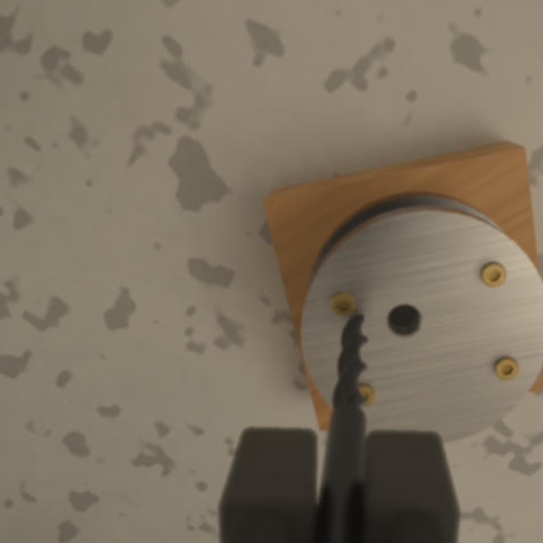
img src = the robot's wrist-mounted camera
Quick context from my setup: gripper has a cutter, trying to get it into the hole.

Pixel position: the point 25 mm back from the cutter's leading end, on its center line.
(352, 370)

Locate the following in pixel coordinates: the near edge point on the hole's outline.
(402, 306)

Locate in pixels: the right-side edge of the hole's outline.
(420, 319)

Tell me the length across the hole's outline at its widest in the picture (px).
32

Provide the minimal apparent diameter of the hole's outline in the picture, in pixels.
30

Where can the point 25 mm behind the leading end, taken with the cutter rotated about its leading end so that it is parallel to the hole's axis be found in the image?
(356, 372)

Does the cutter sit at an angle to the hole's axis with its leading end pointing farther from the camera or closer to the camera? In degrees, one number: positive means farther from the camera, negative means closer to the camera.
1

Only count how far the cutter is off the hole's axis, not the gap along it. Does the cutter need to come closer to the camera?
No.

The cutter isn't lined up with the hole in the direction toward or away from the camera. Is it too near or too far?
Too near

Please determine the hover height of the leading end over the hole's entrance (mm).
3

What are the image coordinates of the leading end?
(355, 324)

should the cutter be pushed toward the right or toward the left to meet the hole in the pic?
toward the right

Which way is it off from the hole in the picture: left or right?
Left

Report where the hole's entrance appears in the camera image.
(404, 321)

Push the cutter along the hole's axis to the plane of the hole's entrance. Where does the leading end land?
(355, 319)

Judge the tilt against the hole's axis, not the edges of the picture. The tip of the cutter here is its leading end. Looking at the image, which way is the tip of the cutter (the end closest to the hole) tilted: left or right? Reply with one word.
right
